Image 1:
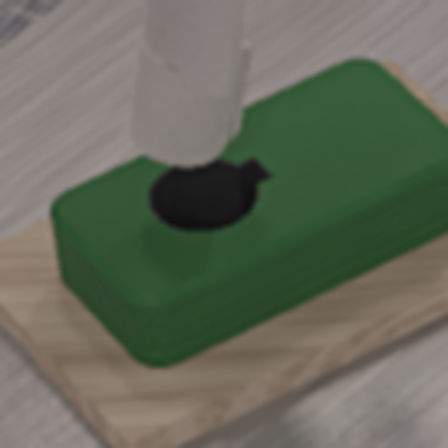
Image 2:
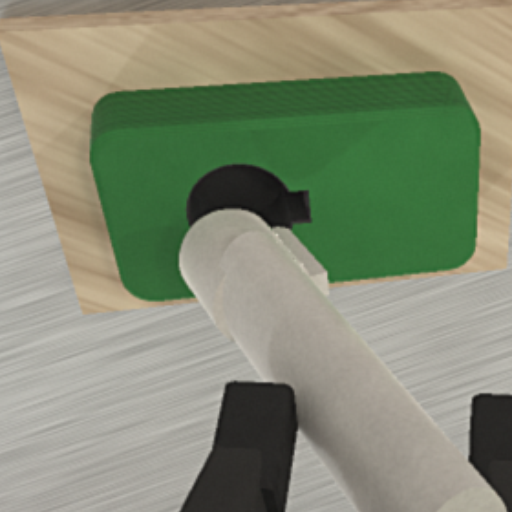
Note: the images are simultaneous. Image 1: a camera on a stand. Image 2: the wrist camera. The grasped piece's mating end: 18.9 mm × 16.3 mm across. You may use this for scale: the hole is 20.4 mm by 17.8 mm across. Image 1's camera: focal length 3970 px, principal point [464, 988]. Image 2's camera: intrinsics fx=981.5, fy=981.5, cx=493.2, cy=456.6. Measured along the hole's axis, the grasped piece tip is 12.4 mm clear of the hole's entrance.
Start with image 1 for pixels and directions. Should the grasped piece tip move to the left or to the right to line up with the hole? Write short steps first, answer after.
Tip at [175, 142], hole at [203, 195]
Gap along the axis ≈ 12.4 mm
Pushed straight in, it lands at [182, 201]
Its miss has a component of 21.2 px to the left
Scale that way ≈ 6.06 px/mm
Offset = 21.2 / 6.06 = 3.5 mm
So: right
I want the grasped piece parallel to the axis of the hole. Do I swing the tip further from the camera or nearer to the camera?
further
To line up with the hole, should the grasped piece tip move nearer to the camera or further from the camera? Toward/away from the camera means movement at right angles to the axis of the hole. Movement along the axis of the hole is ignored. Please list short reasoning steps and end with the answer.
Image 1: tip at [175, 142], hole at [203, 195]
Image 2: tip at [224, 250], hole at [241, 212]
Let g be the gap along the axis, d the offset away from image 1's camera, and s the offset to the right in image 1
s ≈ -3.5 mm
In image 1 it looks 8.8 mm out along the axis: 0.76 g + 0.65 d = 8.8
In image 2 it looks 5.8 mm out along the axis: 0.51 g - 0.77 d + 0.39 s = 5.8
Solving: g = 12.5 mm, d = -1.0 mm
So: further
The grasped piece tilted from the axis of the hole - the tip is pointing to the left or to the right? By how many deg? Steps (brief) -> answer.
Tip at [175, 142]
20 mm back along its center line: [192, 31]
If it were straight, that would be at [162, 44]
The difference has a component of 31.2 px to the right
At about 6.3 px/mm, that's 31.2 / 6.3 = 5.0 mm
Its tail end leans asin(5.0 / 20) = 14° that way, so its tip points to the left
So: left, 14°
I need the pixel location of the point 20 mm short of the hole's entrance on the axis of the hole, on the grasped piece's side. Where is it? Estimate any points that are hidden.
[191, 99]
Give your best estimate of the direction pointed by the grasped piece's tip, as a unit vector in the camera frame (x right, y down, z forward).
[-0.18, 0.75, 0.64]
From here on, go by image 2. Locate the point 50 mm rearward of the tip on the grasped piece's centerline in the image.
[359, 422]
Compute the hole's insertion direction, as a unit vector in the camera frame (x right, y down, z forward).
[-0.25, -0.69, 0.68]
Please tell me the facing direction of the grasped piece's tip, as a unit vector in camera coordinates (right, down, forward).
[-0.53, -0.59, 0.61]
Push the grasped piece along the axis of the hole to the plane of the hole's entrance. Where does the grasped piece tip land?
[219, 211]
